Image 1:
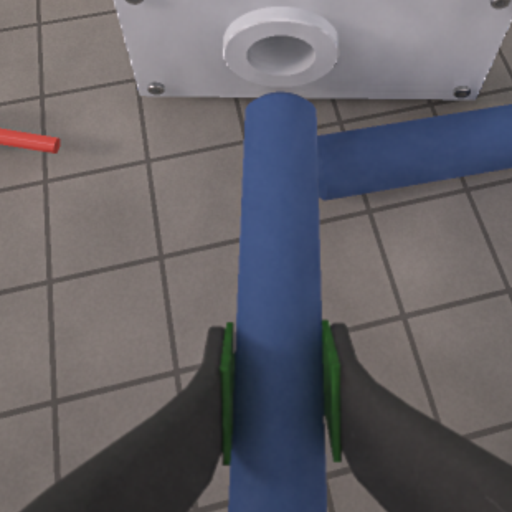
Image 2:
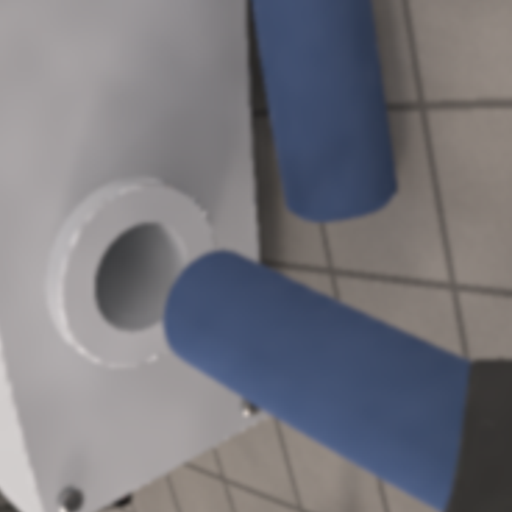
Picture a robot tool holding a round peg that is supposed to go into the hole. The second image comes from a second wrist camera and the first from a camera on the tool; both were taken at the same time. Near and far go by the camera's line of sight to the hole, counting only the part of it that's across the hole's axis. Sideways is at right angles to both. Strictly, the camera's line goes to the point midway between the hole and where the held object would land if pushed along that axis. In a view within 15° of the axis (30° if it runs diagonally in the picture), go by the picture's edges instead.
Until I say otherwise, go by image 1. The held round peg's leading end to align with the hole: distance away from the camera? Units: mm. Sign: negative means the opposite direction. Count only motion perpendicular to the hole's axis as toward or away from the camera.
-1.7
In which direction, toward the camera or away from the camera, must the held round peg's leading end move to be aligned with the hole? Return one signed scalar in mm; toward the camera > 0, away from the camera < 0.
1.7
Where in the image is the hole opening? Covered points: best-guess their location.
(281, 56)
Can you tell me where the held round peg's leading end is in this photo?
(280, 107)
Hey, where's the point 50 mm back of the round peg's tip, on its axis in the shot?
(279, 316)
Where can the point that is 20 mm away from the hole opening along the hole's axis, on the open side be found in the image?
(280, 124)
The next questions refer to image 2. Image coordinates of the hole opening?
(142, 277)
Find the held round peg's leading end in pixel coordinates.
(205, 303)
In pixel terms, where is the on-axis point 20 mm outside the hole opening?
(220, 321)
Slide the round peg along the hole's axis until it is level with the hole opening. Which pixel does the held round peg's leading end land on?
(151, 273)
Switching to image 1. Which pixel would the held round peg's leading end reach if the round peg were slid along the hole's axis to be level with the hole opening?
(281, 60)
